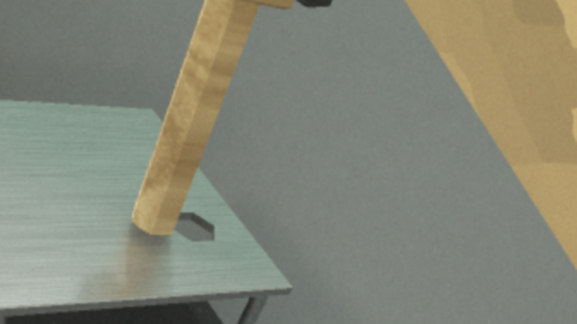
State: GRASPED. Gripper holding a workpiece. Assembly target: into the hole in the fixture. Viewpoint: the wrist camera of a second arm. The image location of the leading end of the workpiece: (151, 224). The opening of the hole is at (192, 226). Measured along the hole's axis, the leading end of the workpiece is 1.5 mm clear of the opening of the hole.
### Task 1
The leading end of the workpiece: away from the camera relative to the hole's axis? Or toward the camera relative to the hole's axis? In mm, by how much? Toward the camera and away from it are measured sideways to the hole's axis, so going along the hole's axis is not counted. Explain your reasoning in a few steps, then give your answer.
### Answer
Tip at (151, 224), hole at (192, 226)
Gap along the axis ≈ 1.5 mm
Pushed straight in, it lands at (150, 228)
Its miss has a component of 17.6 px toward the camera
Scale that way ≈ 1.79 px/mm
Offset = 17.6 / 1.79 = 9.8 mm
So: 9.8 mm toward
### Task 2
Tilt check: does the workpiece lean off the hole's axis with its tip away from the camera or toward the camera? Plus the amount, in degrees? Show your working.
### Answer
Tip at (151, 224)
50 mm back along its center line: (212, 56)
If it were straight, that would be at (210, 58)
The difference has a component of 3.1 px away from the camera
At about 1.53 px/mm, that's 3.1 / 1.53 = 2.0 mm
Its tail end leans asin(2.0 / 50) = 2° that way, so its tip points toward the camera
So: 2° toward
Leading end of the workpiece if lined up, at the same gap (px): (194, 222)
